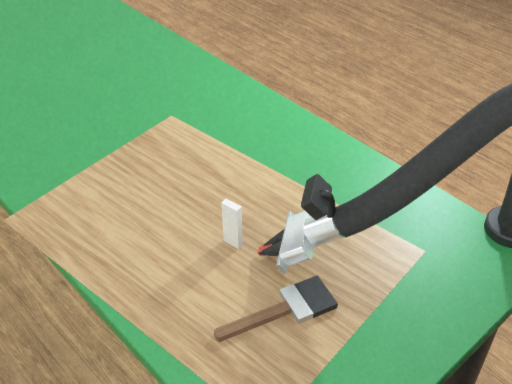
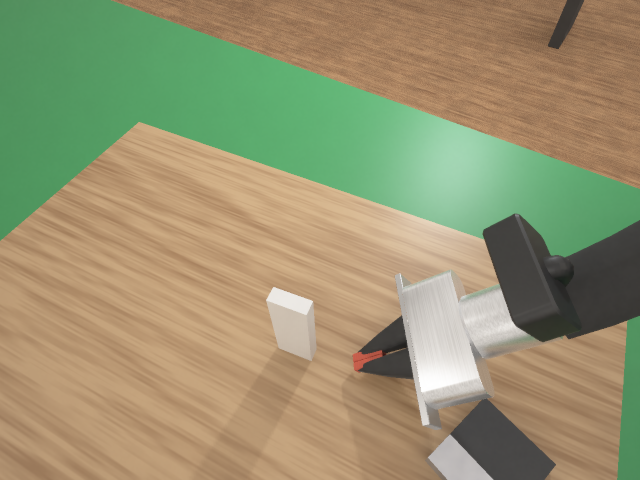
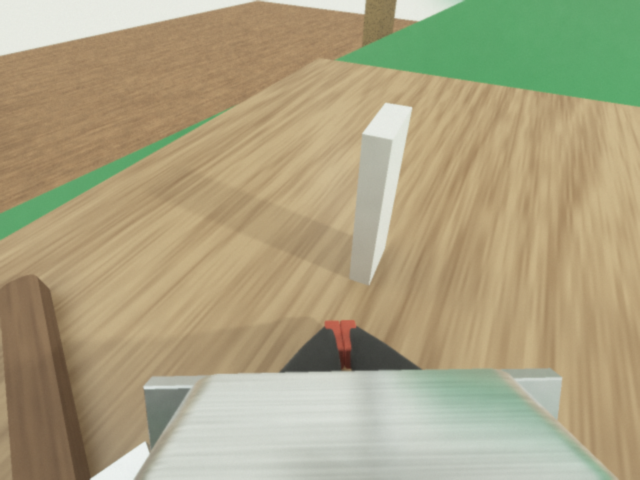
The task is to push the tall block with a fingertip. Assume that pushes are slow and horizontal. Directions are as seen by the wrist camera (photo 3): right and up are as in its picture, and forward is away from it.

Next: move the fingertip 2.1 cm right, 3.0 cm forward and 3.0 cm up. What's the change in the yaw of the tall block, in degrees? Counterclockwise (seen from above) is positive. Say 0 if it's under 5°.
15

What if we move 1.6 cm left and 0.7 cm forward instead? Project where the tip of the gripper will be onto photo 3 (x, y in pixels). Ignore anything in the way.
(308, 324)
